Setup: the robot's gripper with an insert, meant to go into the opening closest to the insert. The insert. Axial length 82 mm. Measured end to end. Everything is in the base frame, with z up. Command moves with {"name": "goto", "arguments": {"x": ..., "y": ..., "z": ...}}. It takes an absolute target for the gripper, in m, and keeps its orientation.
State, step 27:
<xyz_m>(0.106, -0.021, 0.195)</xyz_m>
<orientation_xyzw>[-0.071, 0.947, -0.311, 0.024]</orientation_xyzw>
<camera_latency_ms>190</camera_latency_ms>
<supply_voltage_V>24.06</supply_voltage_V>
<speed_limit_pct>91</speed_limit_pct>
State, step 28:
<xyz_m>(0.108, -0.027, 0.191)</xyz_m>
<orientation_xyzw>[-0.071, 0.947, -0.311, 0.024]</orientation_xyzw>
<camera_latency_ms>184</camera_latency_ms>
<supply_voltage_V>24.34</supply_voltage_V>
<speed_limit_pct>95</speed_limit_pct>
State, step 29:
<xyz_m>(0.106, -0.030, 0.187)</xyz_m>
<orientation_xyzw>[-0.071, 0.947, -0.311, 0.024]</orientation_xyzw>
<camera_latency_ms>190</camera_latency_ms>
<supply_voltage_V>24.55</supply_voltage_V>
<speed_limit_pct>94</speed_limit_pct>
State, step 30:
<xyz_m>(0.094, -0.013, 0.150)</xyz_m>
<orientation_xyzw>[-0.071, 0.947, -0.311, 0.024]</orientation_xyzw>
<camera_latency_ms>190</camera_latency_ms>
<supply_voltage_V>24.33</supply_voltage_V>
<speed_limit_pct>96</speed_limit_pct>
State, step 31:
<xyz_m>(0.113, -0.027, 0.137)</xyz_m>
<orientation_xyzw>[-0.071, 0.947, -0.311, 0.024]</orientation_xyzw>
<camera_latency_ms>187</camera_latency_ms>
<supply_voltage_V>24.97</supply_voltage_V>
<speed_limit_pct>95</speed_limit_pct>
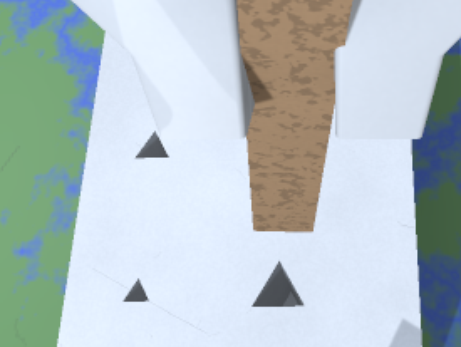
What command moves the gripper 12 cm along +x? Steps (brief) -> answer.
Now at (0.113, -0.027, 0.137)
Move by (0.120, 0.000, 0.000)
x: 0.113 + 0.120 = 0.233
y: -0.027 + 0.000 = -0.027
z: 0.137 + 0.000 = 0.137
Final answer: {"name": "goto", "arguments": {"x": 0.233, "y": -0.027, "z": 0.137}}

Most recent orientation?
[-0.071, 0.947, -0.311, 0.024]
